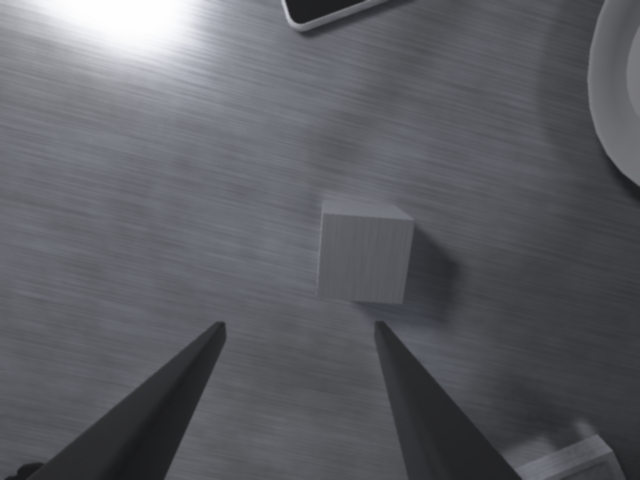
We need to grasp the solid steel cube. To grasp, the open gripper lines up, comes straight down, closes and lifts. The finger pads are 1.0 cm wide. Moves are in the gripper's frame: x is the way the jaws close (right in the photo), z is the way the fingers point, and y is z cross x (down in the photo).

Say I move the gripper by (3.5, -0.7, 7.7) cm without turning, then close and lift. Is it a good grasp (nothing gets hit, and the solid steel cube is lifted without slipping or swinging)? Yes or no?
Yes
